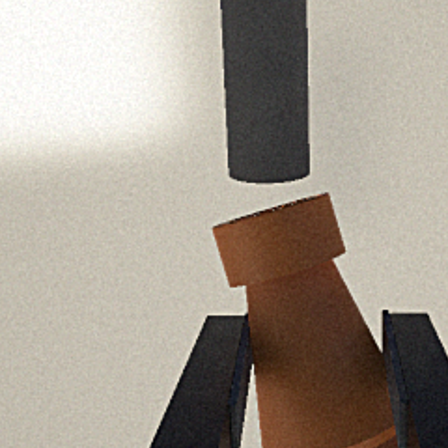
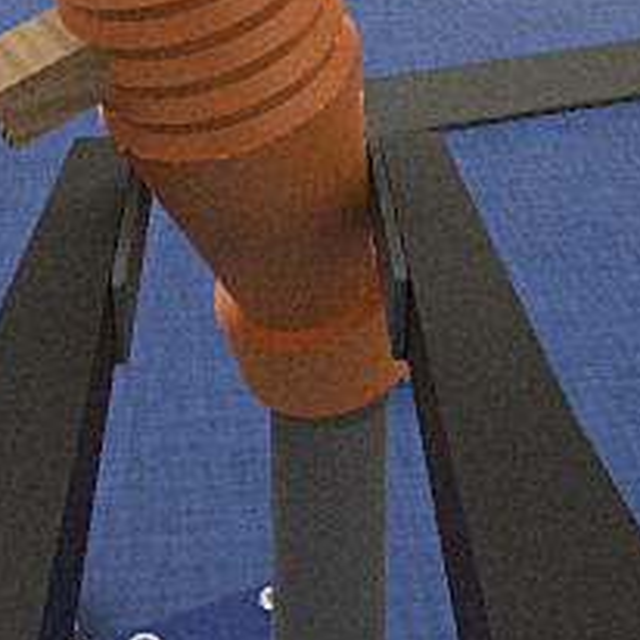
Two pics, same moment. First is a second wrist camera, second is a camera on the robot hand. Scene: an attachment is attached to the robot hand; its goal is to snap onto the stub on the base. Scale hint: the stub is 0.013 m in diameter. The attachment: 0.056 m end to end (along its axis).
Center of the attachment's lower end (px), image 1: [270, 209]
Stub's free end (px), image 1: [269, 173]
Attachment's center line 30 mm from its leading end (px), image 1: [322, 383]
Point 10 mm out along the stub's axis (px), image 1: [271, 232]
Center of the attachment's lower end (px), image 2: [330, 344]
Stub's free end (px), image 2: [329, 392]
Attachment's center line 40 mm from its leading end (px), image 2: [219, 50]
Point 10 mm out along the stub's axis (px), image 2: [329, 311]
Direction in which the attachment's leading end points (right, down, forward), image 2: [0.28, 0.80, 0.52]
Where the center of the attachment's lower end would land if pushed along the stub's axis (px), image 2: [329, 392]
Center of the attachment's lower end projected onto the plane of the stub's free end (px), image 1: [268, 173]

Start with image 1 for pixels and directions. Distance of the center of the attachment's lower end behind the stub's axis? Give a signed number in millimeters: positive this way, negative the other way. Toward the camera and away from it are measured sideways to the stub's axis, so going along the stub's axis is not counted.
0

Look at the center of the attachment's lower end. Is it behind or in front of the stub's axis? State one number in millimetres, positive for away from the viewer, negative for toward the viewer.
0

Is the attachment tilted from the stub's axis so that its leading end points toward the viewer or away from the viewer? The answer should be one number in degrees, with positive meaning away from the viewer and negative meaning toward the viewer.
15.2

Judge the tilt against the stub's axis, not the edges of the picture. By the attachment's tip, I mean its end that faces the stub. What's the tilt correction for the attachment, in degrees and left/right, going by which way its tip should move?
14.9° right

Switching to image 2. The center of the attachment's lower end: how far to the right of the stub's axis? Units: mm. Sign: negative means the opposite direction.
0

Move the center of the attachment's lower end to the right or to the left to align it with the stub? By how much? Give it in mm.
0 mm
